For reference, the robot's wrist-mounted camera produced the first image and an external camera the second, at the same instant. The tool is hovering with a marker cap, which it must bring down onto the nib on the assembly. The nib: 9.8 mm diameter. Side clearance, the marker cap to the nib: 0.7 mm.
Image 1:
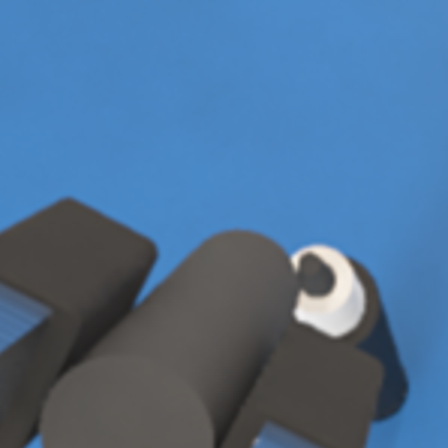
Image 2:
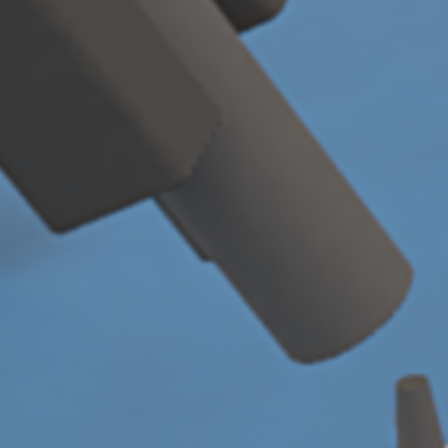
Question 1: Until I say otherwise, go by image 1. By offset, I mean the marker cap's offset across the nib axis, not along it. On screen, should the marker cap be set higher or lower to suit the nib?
higher
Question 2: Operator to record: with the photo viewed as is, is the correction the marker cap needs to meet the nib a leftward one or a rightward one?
Rightward
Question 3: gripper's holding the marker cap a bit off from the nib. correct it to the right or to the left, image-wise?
to the right
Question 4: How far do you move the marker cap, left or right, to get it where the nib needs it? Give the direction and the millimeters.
7.2 mm right
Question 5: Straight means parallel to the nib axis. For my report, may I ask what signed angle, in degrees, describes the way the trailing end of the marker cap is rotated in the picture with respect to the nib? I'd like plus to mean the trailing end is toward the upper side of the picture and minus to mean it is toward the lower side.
-27°
